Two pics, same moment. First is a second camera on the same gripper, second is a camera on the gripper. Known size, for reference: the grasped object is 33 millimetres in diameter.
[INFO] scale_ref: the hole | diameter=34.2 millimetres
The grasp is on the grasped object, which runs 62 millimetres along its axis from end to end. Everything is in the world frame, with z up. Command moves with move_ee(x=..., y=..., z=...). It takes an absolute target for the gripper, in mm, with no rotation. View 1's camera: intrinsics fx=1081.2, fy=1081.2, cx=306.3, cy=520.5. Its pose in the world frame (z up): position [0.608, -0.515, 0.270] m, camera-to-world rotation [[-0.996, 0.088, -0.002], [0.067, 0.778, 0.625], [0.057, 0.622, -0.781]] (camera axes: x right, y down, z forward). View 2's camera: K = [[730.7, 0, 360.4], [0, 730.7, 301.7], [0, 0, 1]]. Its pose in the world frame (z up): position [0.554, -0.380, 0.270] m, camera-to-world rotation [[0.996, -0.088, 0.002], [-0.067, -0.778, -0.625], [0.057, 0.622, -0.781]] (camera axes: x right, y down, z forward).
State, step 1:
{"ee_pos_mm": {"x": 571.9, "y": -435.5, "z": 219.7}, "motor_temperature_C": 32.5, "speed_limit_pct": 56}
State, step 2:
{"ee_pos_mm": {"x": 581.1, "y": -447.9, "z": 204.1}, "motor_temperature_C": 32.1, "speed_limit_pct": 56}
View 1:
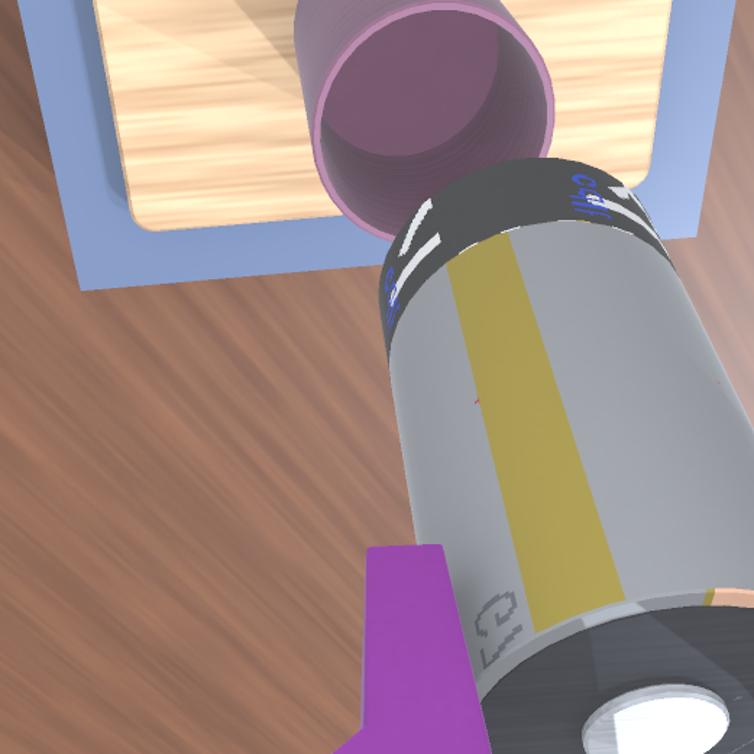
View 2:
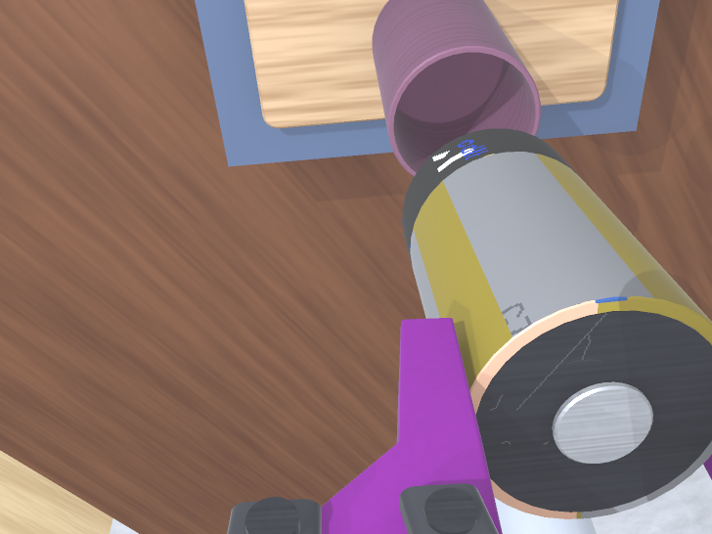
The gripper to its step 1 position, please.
move_ee(x=571.9, y=-435.5, z=219.7)

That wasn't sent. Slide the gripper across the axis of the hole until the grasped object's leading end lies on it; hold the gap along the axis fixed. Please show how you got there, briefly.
Now at {"x": 581.1, "y": -447.9, "z": 204.1}
Move by {"x": 3.1, "y": -2.9, "z": 0.0}
x: 581.1 + 3.1 = 584.2
y: -447.9 - 2.9 = -450.8
z: 204.1 + 0.0 = 204.1
So: move_ee(x=584.2, y=-450.8, z=204.1)

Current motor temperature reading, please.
32.1 C

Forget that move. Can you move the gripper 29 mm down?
move_ee(x=581.1, y=-447.9, z=175.1)
